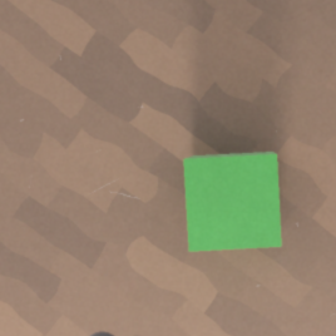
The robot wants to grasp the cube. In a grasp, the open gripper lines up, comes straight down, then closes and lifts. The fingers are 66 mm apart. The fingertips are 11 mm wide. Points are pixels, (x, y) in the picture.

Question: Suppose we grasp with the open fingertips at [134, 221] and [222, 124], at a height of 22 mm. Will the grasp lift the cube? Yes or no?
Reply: No
